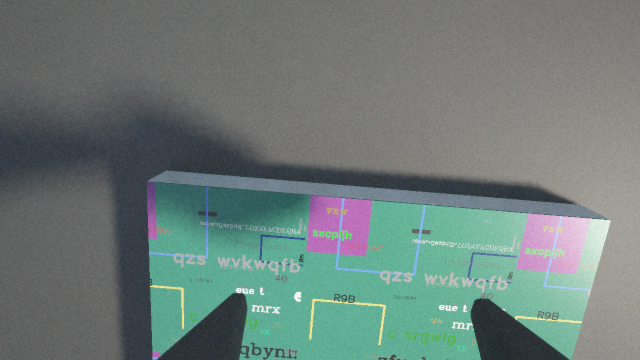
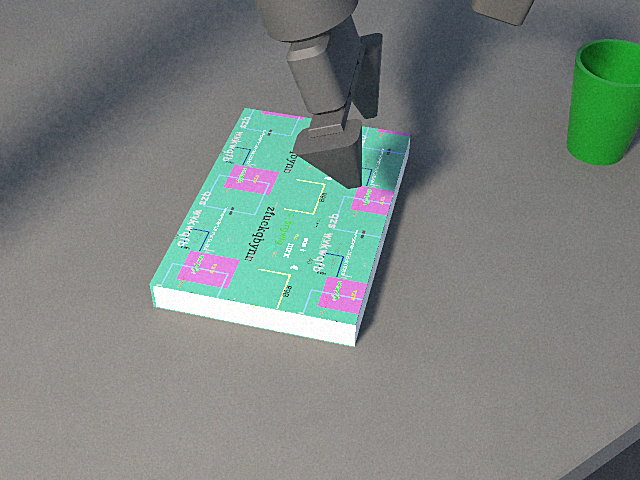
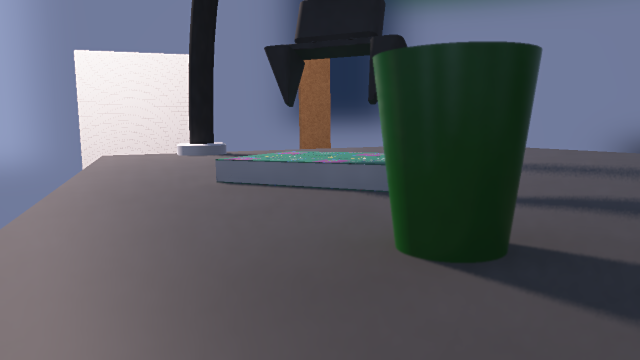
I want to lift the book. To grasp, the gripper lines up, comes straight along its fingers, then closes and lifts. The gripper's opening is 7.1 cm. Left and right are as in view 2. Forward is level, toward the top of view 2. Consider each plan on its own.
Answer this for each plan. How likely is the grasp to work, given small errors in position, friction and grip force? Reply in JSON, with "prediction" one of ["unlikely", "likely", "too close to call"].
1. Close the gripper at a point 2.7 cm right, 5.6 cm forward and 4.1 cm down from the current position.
{"prediction": "unlikely"}
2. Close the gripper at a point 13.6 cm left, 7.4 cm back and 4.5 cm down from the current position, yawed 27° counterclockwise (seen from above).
{"prediction": "unlikely"}
